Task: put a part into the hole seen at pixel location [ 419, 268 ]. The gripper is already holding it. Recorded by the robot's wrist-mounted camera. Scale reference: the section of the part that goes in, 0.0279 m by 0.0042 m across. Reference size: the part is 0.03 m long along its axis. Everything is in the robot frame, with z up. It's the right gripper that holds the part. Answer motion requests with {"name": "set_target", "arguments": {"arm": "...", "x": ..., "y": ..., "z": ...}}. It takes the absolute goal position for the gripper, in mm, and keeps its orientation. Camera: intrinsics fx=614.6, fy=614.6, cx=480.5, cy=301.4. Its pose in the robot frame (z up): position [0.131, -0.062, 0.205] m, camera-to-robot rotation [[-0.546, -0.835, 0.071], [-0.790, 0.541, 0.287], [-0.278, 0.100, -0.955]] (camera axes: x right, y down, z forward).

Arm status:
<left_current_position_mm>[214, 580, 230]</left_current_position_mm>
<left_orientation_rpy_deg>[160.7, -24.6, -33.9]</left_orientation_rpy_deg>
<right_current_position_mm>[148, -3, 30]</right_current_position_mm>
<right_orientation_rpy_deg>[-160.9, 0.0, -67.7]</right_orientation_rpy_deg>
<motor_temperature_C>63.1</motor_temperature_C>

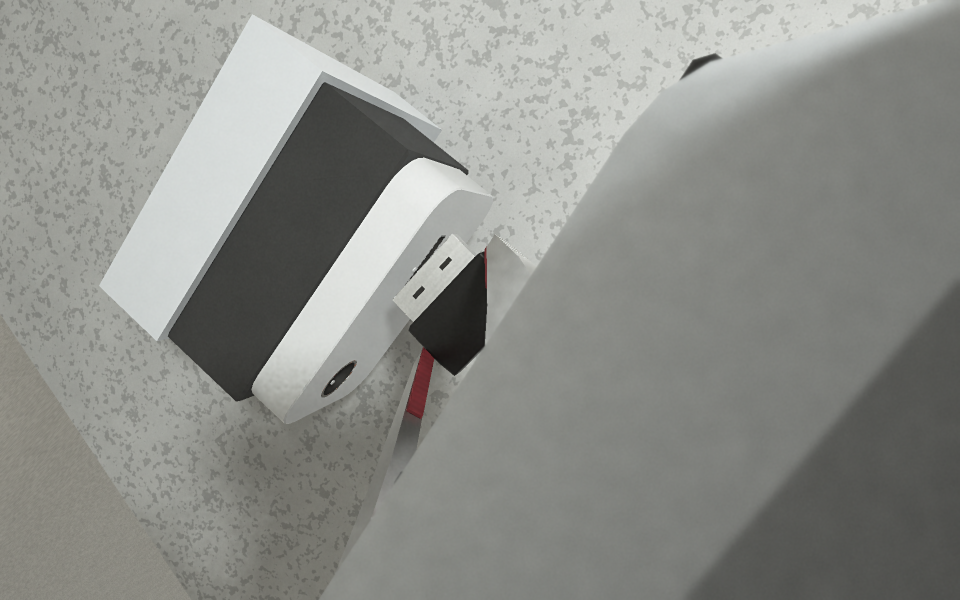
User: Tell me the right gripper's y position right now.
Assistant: -3
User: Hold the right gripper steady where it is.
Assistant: {"name": "set_target", "arguments": {"arm": "right", "x": 148, "y": -3, "z": 30}}
